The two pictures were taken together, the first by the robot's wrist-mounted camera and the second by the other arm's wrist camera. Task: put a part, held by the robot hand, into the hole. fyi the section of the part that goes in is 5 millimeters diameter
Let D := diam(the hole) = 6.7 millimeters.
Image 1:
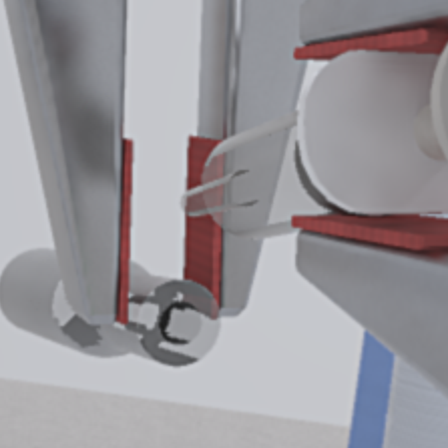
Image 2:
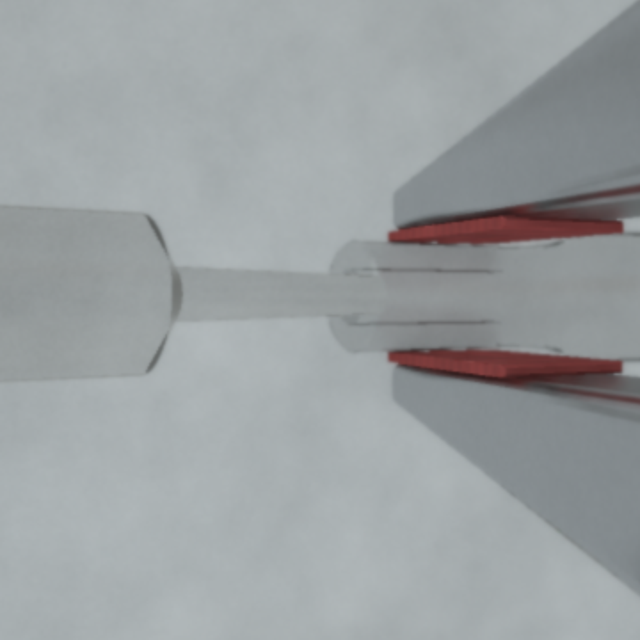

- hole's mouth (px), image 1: x=180, y=323
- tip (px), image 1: x=193, y=203
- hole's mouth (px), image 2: x=349, y=296
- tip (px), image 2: x=376, y=295
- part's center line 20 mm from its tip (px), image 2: x=187, y=294
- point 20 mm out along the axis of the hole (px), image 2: x=183, y=296
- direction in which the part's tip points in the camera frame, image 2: [0.77, 0.00, 0.64]
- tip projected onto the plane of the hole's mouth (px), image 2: x=432, y=295
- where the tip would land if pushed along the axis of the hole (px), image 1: x=178, y=203
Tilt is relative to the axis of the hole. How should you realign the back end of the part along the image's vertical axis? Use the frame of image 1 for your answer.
Tilt it down
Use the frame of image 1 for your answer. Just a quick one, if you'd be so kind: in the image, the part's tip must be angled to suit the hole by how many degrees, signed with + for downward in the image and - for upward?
-4.7°
